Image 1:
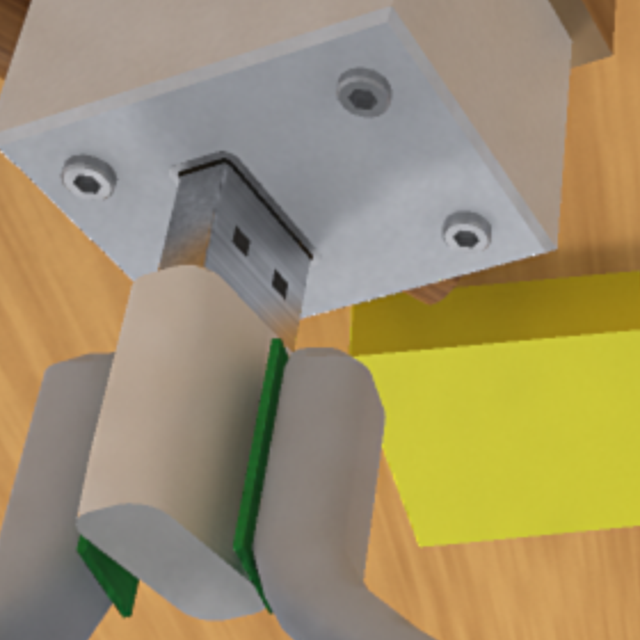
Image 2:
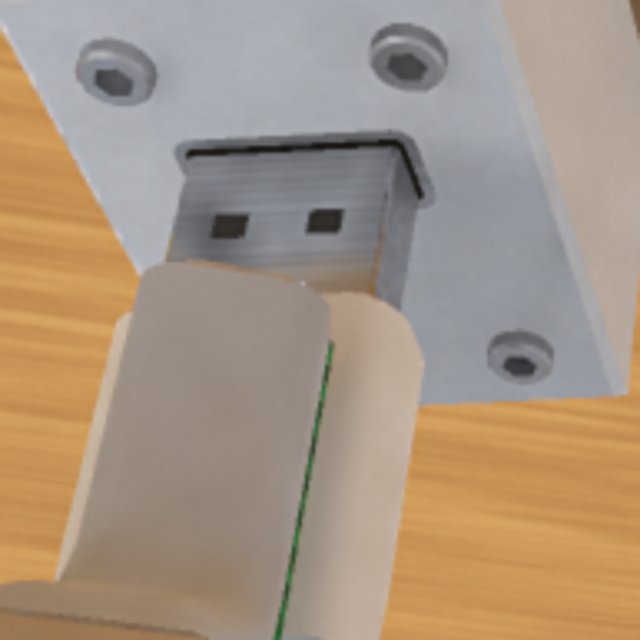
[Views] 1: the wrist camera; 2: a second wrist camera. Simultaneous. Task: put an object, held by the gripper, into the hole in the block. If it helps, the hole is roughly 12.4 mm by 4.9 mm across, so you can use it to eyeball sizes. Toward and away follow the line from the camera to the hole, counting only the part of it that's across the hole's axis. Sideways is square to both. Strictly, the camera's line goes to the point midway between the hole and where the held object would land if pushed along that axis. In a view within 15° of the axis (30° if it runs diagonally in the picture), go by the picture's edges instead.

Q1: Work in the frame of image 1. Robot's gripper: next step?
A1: It's lined up and straight, so guide it straight in.
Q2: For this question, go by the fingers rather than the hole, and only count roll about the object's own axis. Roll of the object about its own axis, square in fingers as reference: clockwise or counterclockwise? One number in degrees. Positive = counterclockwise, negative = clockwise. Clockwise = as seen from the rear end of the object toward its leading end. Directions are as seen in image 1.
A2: 19
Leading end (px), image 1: (247, 218)
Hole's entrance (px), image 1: (247, 216)
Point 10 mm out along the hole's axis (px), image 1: (228, 309)
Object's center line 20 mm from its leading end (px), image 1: (207, 411)
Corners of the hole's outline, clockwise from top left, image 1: (174, 172), (227, 156), (316, 258), (266, 272)
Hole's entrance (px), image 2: (306, 174)
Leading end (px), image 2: (305, 176)
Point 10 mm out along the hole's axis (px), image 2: (279, 308)
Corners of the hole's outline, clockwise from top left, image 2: (183, 149), (402, 138), (426, 199), (213, 210)
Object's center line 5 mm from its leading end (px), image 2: (292, 242)
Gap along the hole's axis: 0.1 mm
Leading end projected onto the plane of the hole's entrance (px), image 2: (306, 174)
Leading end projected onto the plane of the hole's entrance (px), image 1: (247, 217)
